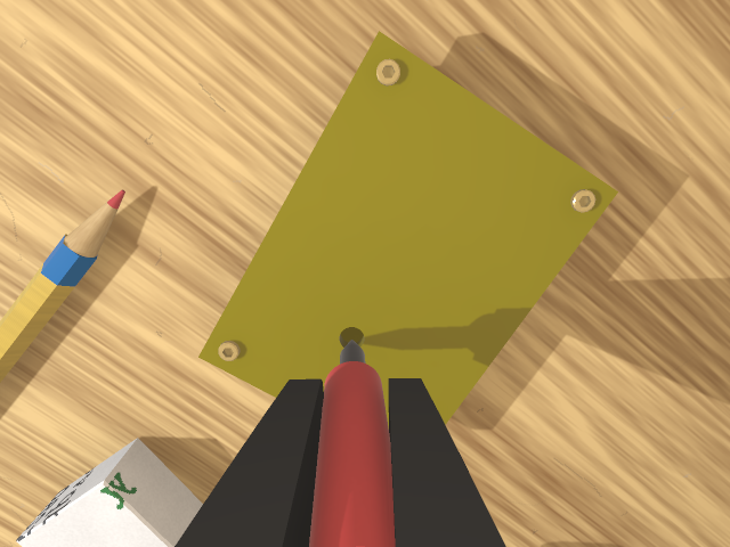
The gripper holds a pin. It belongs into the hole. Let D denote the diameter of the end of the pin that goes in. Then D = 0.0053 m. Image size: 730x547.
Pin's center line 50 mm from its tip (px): (356, 504)
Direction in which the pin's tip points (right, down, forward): [-0.04, -0.26, 0.96]
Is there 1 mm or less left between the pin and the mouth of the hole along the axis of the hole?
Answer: Yes
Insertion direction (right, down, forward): [0.00, -0.26, 0.96]
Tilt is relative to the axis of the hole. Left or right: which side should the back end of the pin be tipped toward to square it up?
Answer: Left
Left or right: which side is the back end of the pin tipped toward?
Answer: Right
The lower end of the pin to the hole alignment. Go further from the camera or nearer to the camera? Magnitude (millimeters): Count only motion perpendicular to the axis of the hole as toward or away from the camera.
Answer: Nearer, 0.6 mm
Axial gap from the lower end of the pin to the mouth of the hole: 0.2 mm
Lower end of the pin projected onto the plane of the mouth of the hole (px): (352, 341)
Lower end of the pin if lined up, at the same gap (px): (351, 339)
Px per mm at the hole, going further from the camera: 4.0
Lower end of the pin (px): (352, 341)
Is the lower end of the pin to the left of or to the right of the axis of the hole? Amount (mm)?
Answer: Right, 0.1 mm
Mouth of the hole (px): (351, 338)
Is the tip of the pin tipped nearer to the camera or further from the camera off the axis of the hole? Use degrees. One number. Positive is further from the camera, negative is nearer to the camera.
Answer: 0
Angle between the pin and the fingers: 16 deg
